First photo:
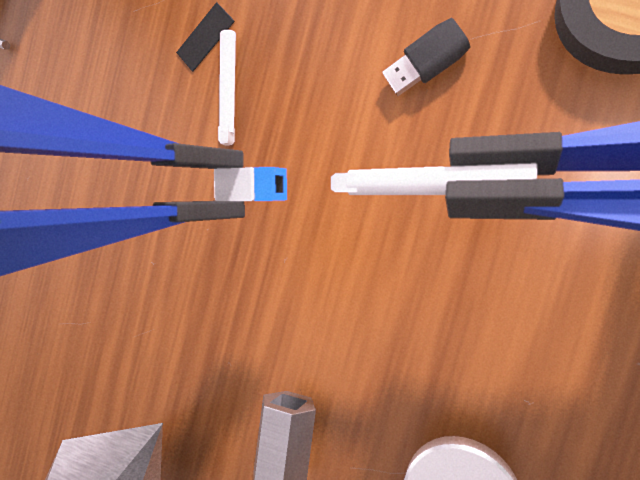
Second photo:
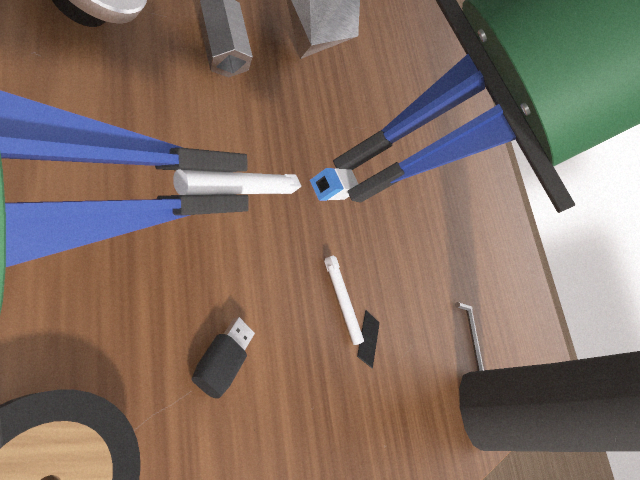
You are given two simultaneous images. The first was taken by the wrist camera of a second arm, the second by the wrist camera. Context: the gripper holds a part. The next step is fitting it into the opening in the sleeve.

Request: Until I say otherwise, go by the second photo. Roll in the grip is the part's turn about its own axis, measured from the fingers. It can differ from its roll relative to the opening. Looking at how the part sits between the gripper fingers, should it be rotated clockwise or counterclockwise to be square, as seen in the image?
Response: Clockwise
